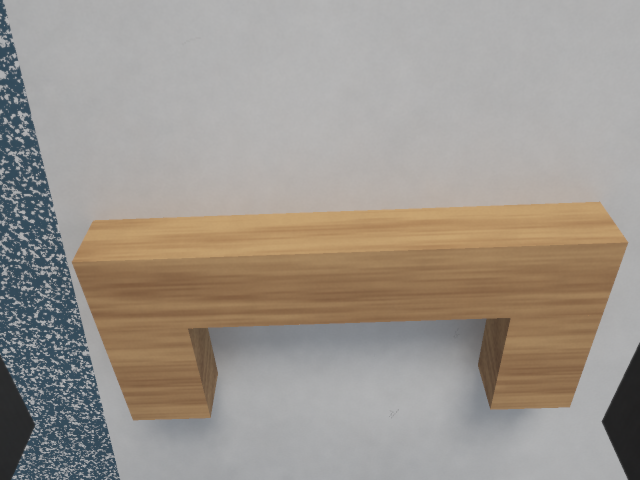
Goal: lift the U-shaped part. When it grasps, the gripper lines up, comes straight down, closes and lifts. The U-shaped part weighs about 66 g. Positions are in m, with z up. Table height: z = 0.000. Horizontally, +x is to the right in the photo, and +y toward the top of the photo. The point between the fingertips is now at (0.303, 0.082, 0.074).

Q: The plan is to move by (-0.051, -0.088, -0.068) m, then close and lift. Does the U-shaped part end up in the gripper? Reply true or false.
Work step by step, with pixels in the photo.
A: Open fingertips: (28, 389) and (313, 387)
Their height above the table: 0.006 m
Way in: clear.
The fingers overlap it by 0.013 m from their tips.
Width at the pads: 0.025 m
Once gripped, the pads press on it head-on.
Weight: about 66 g
Center of mass: (347, 299), 0.071 m horizontally from the middle of where it's gripped
The pads can hold that.
Answer: true

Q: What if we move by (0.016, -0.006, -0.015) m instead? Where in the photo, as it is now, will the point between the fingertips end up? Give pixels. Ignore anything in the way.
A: (402, 339)

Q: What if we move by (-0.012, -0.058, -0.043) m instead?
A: (274, 393)
